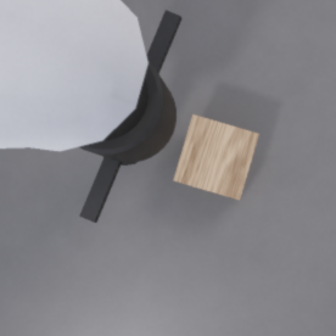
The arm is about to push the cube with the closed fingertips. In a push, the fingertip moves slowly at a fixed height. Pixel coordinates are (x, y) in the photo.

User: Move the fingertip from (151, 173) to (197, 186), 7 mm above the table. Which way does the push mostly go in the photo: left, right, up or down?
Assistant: right

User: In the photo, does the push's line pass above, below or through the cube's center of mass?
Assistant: Below it

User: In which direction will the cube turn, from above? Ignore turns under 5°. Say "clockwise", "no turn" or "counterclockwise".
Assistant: counterclockwise
